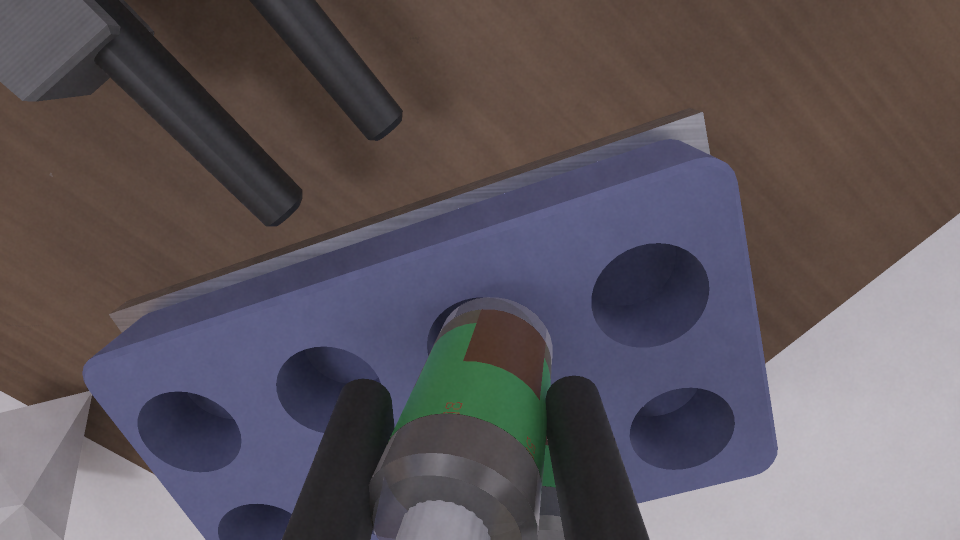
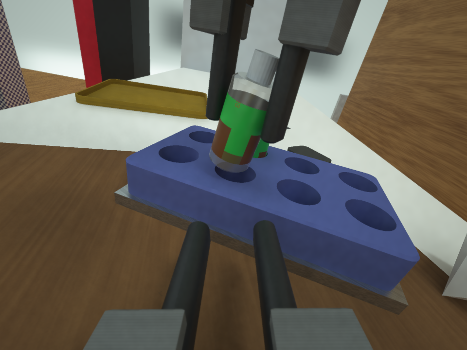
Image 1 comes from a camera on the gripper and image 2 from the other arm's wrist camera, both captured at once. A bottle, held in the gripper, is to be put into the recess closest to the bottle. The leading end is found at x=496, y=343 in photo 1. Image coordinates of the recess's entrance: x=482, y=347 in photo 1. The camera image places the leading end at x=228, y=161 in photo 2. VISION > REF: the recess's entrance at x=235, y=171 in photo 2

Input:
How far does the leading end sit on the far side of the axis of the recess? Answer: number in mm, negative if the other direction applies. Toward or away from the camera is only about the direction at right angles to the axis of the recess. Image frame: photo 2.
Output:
-2.9
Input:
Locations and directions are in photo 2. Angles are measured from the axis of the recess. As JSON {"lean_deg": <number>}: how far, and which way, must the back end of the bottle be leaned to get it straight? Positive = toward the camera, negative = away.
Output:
{"lean_deg": -5}
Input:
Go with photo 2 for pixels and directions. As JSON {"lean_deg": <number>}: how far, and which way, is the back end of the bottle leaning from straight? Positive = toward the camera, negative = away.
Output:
{"lean_deg": 5}
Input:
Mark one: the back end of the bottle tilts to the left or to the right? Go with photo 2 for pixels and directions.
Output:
right
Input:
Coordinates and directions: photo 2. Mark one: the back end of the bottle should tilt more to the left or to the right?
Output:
left
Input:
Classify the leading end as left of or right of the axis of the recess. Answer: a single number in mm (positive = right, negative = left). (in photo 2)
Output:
-5.7
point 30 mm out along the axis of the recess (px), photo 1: x=483, y=430
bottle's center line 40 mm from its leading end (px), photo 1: x=461, y=475
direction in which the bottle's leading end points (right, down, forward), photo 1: [0.18, -0.40, 0.90]
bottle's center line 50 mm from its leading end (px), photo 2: x=257, y=81
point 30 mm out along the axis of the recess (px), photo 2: x=244, y=127
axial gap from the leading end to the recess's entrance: 7.1 mm
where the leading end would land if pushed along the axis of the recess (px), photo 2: x=226, y=171
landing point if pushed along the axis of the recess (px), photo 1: x=495, y=327
